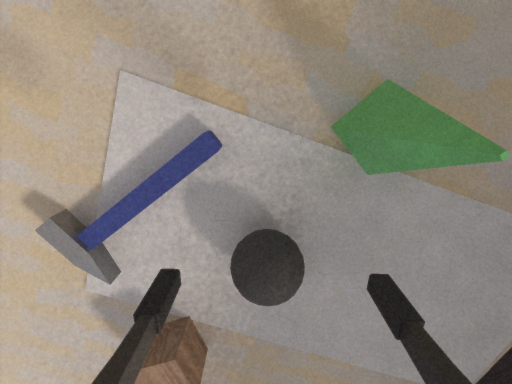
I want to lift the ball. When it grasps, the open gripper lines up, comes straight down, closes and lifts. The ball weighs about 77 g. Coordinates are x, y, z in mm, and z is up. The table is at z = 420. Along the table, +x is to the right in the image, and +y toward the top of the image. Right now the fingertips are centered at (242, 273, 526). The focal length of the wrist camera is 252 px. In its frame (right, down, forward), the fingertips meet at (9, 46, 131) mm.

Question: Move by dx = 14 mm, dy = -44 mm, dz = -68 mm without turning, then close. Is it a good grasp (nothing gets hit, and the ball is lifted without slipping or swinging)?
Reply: Yes

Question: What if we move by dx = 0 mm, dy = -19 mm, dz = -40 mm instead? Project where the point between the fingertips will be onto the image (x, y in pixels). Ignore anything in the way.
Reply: (269, 264)

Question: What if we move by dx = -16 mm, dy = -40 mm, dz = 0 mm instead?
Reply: (244, 338)
